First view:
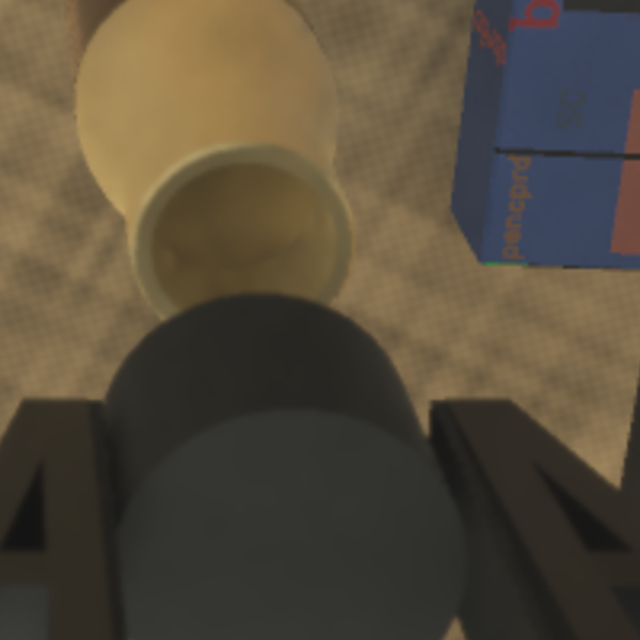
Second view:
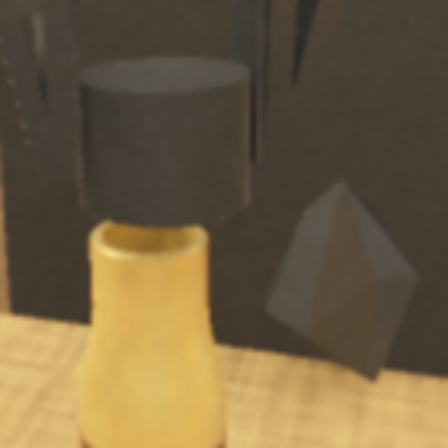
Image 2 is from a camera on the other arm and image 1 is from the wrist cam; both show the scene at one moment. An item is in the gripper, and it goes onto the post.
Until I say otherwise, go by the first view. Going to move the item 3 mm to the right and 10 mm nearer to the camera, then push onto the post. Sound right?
Yes. It's already straight, so go ahead.
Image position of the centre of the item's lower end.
[254, 434]
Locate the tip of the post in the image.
[243, 248]
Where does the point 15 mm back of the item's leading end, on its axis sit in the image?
[283, 548]
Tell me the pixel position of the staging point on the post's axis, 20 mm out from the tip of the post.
[279, 379]
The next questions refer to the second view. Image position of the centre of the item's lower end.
[163, 199]
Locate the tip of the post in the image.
[148, 234]
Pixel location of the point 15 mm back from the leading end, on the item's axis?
[161, 92]
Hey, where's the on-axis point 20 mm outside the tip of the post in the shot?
[146, 106]
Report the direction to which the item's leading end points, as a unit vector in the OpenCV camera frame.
[0.06, 0.96, 0.28]
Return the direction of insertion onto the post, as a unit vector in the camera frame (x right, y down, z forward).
[0.06, 0.95, 0.31]
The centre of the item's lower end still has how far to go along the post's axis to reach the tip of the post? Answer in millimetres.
9 mm
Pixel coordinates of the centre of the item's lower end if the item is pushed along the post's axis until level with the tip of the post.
[164, 263]
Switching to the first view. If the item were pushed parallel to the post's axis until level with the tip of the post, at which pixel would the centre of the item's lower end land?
[239, 370]
